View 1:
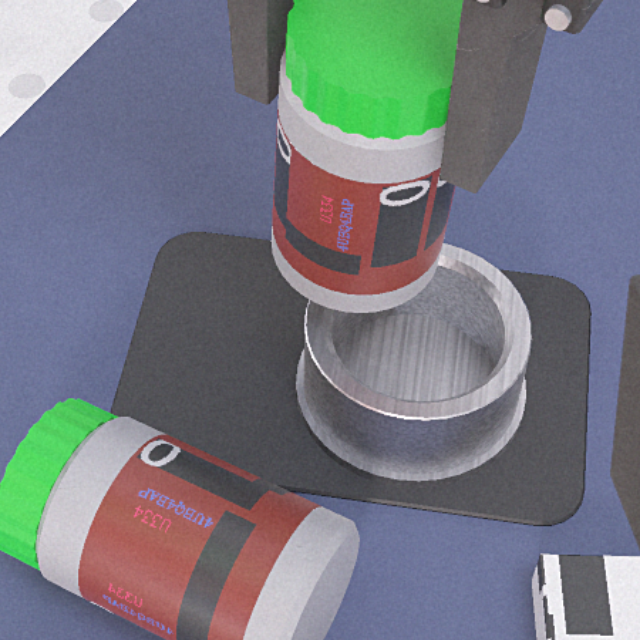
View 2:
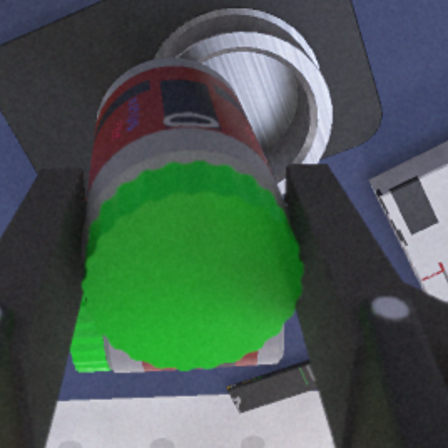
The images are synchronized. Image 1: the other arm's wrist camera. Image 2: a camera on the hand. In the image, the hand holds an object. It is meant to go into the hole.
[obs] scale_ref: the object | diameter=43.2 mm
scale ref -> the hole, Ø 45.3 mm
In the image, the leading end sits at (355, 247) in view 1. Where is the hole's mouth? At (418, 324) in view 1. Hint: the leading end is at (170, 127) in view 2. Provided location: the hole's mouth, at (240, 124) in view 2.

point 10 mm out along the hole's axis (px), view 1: (421, 299)
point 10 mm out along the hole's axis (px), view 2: (243, 136)
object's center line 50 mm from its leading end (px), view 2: (183, 214)
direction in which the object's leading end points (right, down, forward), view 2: [-0.09, -0.48, 0.87]
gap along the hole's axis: 13 mm
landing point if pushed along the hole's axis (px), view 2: (171, 113)
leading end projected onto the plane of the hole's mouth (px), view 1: (353, 279)

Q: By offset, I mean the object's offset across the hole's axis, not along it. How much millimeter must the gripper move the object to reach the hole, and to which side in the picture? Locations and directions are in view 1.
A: 18 mm to the right

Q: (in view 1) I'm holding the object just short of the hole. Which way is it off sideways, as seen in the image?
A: Left.

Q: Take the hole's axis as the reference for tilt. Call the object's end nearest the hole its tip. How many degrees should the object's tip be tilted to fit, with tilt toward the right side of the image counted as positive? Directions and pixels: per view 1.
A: 3°

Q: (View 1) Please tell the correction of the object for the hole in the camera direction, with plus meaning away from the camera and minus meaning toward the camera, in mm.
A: -13 mm

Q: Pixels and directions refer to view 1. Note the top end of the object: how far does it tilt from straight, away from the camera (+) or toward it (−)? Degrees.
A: -4°

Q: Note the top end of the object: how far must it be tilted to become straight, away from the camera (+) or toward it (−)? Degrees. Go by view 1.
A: 4°

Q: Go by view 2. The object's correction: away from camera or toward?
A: Away from the camera.
